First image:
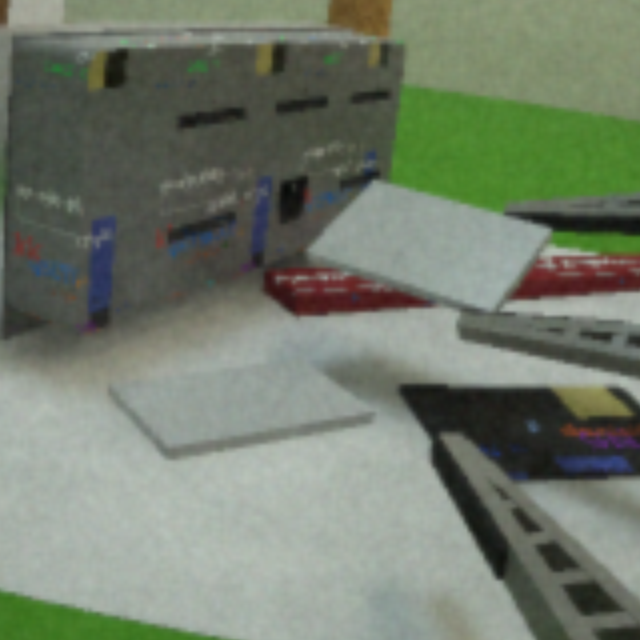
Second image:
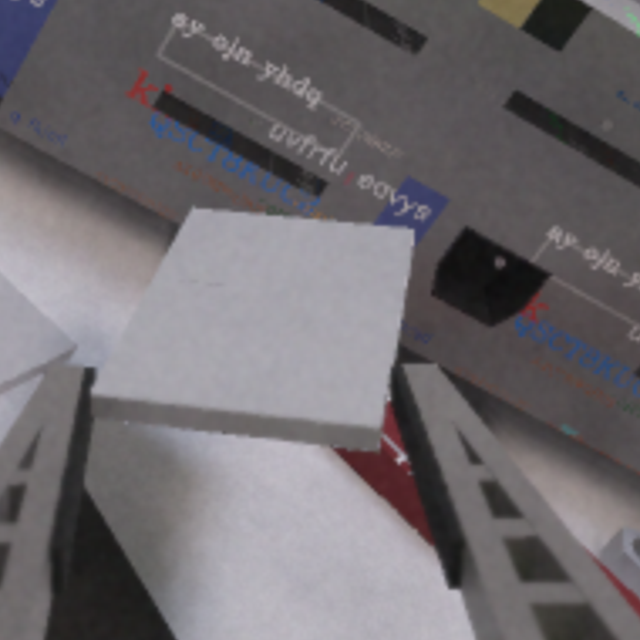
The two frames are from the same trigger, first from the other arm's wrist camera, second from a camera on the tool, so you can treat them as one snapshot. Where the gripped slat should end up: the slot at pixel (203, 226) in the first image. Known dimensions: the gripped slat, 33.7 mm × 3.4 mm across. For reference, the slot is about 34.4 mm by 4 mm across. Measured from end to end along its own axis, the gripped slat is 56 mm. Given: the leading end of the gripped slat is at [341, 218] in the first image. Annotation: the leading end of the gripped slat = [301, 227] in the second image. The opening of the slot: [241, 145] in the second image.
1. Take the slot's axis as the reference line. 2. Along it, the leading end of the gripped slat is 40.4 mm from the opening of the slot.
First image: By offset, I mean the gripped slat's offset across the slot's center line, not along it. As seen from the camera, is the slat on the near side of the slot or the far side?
far

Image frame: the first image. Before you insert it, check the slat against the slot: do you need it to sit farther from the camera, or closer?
Closer

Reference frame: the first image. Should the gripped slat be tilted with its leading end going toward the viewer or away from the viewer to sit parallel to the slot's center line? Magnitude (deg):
Toward, 8°

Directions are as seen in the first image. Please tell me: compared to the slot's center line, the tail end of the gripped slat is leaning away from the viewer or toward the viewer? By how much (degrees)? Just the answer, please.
Toward, 8°

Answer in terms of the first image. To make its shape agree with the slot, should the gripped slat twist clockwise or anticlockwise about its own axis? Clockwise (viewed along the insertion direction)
Clockwise

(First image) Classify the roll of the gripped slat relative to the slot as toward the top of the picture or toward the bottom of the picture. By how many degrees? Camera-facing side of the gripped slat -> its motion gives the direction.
Down, 29°
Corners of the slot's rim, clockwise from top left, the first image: [168, 230], [235, 210], [234, 223], [167, 244]
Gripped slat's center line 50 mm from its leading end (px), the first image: [502, 267]
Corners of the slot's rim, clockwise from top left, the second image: [162, 89], [329, 182], [317, 199], [151, 107]
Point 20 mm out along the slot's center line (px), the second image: [233, 195]
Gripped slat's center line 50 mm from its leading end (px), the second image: [241, 396]
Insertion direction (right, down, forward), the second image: [0.06, -0.43, 0.90]
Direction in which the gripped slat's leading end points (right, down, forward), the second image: [0.18, -0.36, 0.92]
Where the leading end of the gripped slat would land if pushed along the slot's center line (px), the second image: [308, 120]
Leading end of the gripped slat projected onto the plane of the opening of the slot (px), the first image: [221, 188]

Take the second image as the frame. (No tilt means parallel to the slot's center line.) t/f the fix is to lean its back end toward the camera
false

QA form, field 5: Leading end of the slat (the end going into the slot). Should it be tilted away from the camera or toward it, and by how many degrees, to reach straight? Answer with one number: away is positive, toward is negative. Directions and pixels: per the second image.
-4°
